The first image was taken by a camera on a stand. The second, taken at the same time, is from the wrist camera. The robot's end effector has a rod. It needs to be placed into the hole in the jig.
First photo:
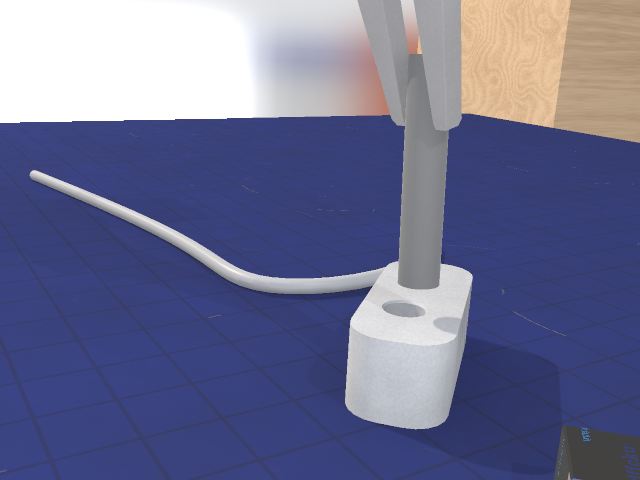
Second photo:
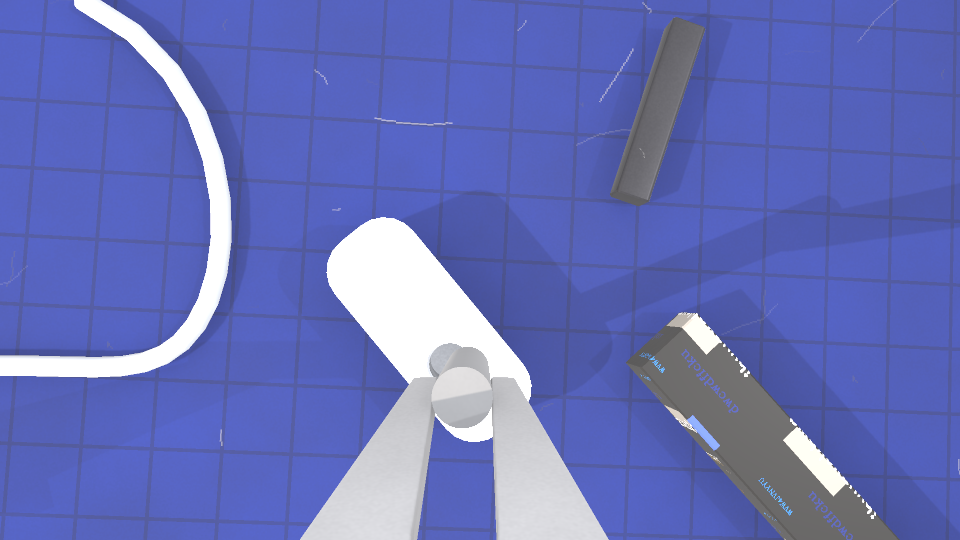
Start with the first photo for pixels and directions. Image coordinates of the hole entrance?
(404, 308)
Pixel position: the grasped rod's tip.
(418, 283)
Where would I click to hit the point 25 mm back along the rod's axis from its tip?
(422, 199)
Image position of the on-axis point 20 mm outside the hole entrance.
(410, 244)
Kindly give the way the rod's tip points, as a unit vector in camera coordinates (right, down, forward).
[-0.02, 0.97, 0.24]
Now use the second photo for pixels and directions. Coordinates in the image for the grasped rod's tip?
(467, 367)
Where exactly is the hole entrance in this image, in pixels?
(450, 364)
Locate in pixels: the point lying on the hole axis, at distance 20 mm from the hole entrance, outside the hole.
(450, 370)
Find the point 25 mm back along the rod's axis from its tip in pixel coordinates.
(466, 376)
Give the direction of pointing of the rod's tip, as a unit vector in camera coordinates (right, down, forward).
[0.00, 0.05, 1.00]
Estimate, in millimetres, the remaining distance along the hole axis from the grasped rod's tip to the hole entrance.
9.7 mm
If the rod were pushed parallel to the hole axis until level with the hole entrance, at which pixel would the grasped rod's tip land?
(466, 364)
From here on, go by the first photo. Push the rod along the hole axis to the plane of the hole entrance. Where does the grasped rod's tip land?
(415, 314)
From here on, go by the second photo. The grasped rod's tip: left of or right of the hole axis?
Right
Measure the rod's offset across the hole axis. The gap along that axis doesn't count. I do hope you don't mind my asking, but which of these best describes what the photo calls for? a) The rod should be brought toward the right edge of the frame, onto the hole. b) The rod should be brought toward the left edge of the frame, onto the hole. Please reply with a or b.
b
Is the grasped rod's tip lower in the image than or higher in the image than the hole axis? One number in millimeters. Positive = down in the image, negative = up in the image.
0.2
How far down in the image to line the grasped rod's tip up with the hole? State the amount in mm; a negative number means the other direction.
-0.2
